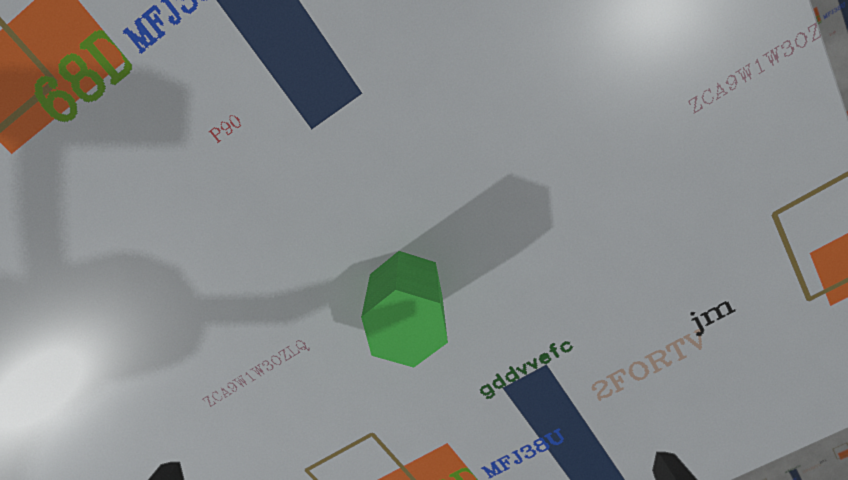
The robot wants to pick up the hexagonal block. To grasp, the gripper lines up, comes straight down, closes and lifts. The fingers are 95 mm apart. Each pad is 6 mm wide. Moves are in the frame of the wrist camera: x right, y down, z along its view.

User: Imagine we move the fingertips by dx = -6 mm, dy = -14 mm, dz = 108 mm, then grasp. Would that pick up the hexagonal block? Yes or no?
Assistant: Yes

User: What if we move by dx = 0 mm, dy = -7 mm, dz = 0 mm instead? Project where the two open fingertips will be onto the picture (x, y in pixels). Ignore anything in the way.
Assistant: (182, 434) and (654, 425)

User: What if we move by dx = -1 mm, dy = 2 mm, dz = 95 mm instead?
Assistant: (300, 360) and (538, 356)

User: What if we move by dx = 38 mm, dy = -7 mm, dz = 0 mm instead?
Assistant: (374, 437) and (842, 428)

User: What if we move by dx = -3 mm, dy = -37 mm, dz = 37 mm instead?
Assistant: (240, 272) and (581, 267)

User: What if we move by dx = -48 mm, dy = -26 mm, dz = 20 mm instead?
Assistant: (26, 322) and (419, 316)

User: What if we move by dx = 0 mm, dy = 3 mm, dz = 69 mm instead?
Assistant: (284, 382) and (558, 377)
